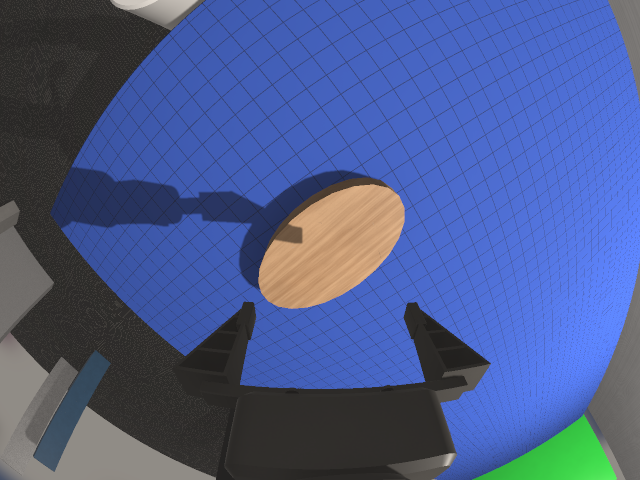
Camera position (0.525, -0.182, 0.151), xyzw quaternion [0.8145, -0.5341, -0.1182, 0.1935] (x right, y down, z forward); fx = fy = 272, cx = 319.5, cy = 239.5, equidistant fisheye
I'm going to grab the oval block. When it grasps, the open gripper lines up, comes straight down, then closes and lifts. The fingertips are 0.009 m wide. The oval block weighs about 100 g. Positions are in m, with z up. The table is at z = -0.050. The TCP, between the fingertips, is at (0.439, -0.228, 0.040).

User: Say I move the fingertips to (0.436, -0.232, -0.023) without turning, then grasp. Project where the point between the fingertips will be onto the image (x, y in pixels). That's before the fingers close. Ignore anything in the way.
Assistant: (330, 258)

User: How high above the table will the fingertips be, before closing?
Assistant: 0.027 m

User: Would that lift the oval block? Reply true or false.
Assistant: false

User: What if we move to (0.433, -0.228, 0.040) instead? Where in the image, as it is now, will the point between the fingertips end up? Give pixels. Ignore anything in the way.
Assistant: (327, 318)

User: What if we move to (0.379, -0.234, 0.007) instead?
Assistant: (303, 339)

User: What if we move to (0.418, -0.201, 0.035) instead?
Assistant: (273, 316)

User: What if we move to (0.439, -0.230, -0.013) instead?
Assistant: (330, 261)
